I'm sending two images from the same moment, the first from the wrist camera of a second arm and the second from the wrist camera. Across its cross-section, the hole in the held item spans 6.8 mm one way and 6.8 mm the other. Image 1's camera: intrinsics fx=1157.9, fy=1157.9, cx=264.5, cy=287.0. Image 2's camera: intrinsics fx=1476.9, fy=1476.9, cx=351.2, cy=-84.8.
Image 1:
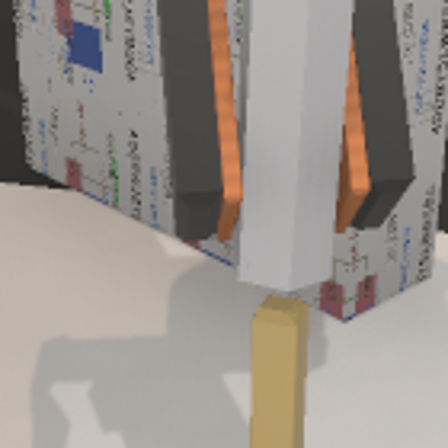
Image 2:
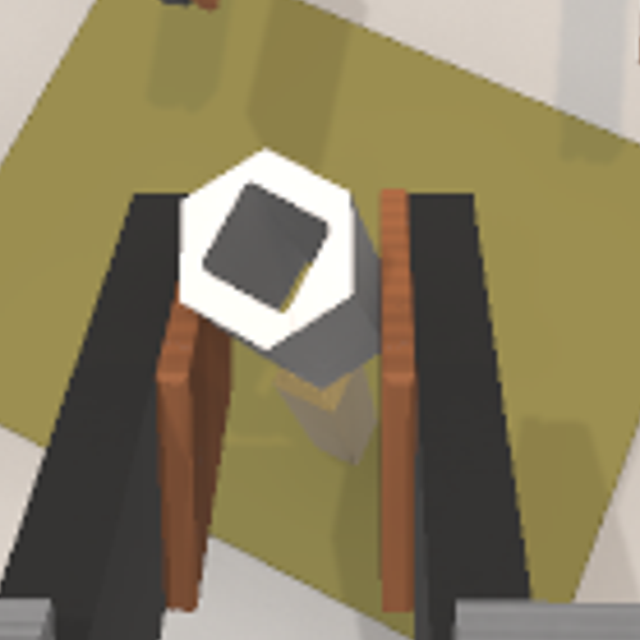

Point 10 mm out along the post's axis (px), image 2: (308,347)

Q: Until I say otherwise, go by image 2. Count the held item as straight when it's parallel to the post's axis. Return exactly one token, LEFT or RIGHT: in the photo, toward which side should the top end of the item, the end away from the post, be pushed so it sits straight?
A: RIGHT

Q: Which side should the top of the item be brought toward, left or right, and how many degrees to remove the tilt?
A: Right, 2°
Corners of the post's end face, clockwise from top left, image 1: (268,291), (305,298), (294,316), (256,309)

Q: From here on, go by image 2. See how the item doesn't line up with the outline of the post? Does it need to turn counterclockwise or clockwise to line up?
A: counterclockwise
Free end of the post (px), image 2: (316,365)
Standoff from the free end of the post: 6.9 mm
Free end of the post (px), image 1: (281,303)

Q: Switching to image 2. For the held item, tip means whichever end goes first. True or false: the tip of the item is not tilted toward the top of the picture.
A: False

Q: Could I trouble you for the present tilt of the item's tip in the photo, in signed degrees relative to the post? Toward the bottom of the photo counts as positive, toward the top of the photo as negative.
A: -3°

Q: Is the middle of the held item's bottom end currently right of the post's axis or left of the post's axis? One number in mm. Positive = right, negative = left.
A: 0.9

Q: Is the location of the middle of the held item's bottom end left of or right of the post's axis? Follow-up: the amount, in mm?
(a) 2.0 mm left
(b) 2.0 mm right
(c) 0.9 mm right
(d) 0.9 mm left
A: c
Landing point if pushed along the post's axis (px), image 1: (278,317)

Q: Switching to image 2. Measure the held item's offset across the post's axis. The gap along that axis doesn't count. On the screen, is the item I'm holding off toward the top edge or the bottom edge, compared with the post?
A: top
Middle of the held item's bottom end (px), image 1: (279,270)
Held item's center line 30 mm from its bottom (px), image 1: (295,36)
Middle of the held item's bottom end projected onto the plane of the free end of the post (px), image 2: (325,325)
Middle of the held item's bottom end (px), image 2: (321,312)
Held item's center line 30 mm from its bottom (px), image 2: (277,259)

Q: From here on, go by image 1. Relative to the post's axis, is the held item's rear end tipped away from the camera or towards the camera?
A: Away
